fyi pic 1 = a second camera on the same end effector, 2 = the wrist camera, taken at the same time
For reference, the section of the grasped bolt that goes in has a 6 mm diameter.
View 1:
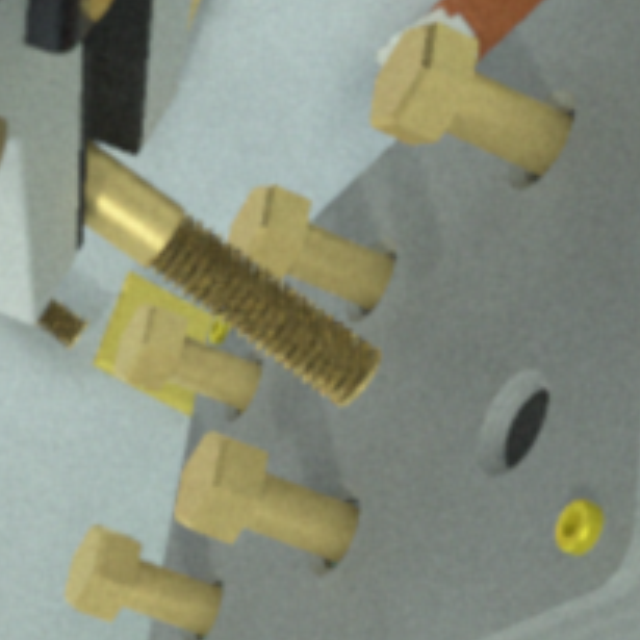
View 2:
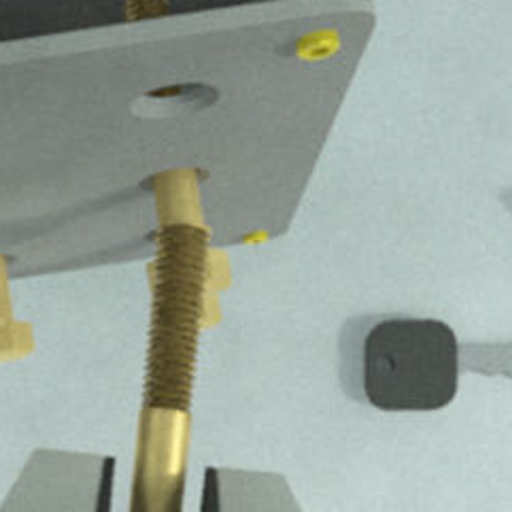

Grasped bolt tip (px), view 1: (360, 379)
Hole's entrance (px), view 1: (512, 422)
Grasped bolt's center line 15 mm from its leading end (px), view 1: (216, 275)
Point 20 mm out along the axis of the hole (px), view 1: (303, 335)
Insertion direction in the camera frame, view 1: [0.91, 0.33, 0.26]
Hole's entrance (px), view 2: (175, 101)
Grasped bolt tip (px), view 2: (184, 227)
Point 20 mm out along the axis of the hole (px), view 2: (205, 288)
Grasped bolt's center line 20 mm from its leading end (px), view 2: (166, 409)
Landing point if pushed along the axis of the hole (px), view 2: (167, 115)
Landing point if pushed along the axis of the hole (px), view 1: (485, 430)
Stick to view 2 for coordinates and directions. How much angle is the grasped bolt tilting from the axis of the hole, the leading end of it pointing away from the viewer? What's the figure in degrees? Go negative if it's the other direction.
2.0
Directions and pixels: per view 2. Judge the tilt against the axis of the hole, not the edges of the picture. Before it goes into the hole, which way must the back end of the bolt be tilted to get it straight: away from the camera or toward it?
The back end must be tilted 2.0° away from the camera.
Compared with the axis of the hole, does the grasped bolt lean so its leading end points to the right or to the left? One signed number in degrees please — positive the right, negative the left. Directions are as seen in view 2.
14.8
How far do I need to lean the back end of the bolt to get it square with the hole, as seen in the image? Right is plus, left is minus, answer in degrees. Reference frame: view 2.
14.8°
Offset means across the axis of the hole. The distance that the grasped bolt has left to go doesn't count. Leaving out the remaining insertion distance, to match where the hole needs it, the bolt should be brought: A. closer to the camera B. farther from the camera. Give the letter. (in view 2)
A
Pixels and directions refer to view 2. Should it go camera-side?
Yes.
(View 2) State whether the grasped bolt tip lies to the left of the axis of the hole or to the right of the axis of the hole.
Left
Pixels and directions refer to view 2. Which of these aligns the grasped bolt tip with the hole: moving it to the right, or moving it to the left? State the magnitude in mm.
1.1 mm right
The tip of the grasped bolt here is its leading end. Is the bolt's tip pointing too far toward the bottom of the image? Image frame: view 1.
Yes
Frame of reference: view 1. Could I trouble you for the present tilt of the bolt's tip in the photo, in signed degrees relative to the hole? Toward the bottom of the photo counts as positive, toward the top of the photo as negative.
+12.8°
